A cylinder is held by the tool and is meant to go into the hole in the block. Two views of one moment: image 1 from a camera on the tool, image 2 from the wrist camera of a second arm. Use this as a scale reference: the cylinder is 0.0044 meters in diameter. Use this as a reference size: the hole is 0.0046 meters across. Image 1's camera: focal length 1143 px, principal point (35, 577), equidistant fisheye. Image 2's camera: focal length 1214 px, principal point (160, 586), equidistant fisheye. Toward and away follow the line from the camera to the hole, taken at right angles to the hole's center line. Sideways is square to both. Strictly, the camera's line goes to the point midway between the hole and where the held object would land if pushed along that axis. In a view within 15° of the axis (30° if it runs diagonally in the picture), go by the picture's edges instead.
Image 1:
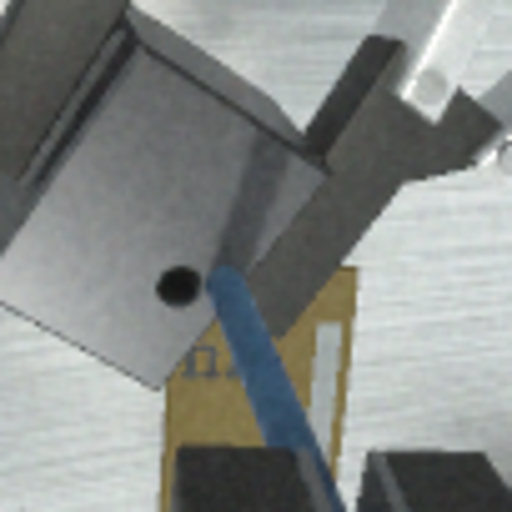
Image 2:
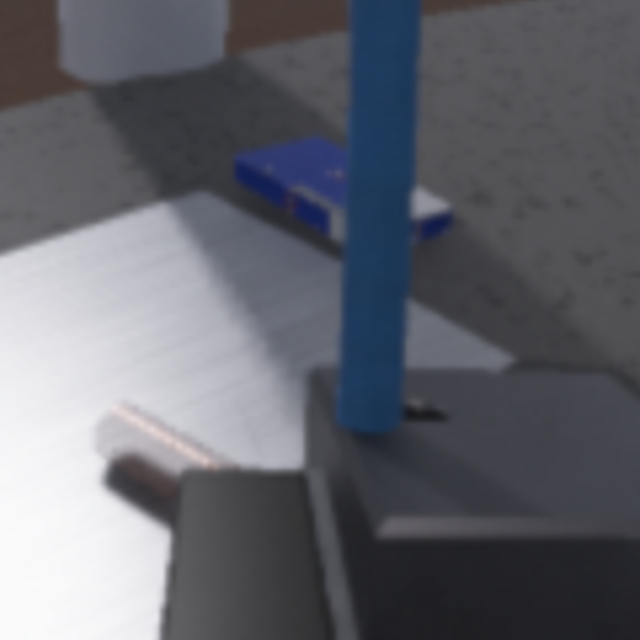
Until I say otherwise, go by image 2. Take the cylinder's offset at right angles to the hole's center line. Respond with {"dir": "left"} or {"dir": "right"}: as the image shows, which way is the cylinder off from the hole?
{"dir": "left"}
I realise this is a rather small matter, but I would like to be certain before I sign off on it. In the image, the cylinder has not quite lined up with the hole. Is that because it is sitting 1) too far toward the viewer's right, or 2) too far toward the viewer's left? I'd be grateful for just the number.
2
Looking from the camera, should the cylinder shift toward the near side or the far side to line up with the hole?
Far side
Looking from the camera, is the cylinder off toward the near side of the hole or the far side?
Near side
